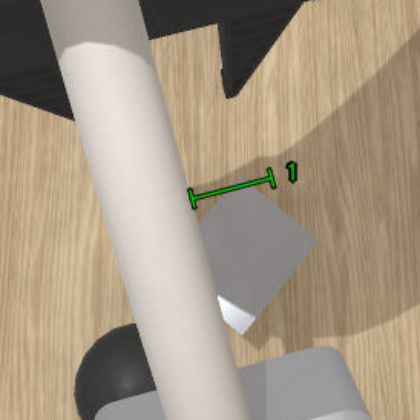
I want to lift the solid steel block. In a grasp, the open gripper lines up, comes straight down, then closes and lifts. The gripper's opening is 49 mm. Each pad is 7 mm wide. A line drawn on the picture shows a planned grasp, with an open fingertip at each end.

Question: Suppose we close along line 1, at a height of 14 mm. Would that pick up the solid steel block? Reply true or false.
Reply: false
